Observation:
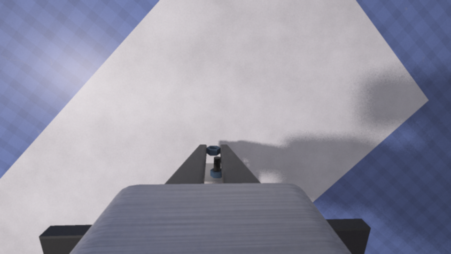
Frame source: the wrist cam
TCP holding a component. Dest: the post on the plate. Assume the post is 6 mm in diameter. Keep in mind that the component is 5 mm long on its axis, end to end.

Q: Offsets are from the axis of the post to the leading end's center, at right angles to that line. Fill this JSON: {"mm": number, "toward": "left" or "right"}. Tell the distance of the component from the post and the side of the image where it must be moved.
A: {"mm": 3.1, "toward": "right"}
